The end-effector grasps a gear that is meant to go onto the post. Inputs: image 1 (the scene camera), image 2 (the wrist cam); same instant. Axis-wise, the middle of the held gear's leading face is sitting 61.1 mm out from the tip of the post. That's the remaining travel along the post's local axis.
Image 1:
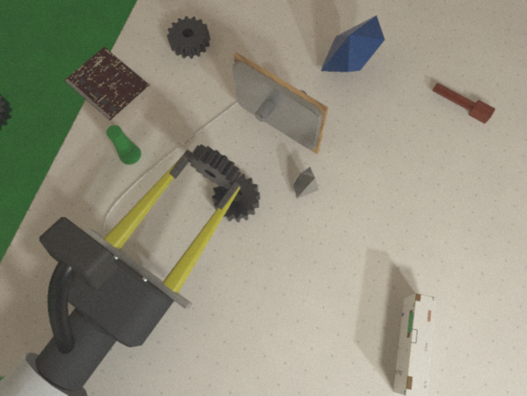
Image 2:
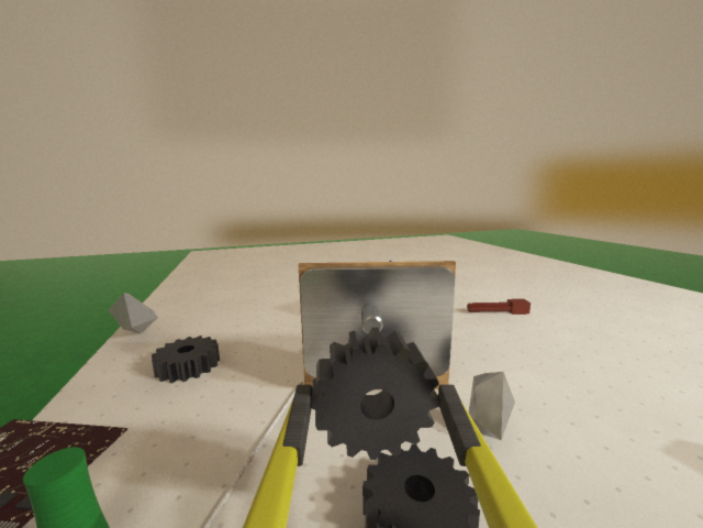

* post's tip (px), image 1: (259, 118)
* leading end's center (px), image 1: (218, 160)
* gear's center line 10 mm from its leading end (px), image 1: (213, 168)
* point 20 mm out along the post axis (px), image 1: (247, 132)
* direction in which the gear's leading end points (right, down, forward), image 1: [0.50, -0.82, 0.28]
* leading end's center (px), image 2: (371, 381)
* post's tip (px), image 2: (372, 326)
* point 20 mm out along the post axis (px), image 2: (374, 341)
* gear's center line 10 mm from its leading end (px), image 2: (375, 395)
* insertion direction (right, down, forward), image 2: [0.00, -0.23, 0.97]
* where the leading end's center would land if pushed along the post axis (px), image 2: (365, 324)
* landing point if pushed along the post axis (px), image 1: (255, 115)
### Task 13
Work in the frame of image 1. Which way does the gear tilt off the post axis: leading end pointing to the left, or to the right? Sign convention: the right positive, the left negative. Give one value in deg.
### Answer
-5.1
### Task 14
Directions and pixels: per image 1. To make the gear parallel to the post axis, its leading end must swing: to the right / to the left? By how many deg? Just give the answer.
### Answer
5.1 degrees right
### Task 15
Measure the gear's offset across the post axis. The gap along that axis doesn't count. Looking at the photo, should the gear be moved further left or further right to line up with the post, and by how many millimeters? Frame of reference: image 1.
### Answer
Further right, 5 mm
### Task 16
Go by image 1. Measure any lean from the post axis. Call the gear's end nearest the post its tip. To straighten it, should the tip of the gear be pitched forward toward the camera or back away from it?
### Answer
The tip should be pitched forward toward the camera.
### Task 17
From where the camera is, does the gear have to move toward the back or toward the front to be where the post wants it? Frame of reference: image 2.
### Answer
back
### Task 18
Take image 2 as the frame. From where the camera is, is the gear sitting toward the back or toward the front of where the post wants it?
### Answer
front
